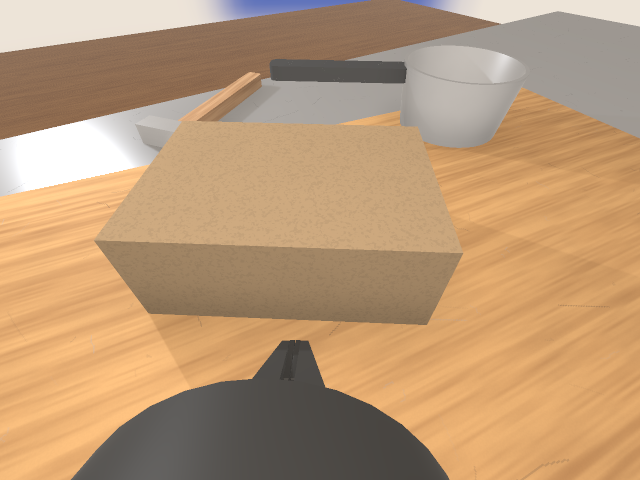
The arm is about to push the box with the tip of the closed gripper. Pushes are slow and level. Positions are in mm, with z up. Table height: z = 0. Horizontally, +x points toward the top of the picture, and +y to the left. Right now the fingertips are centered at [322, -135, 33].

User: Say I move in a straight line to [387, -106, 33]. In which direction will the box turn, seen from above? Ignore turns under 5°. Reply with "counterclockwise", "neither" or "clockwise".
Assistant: clockwise
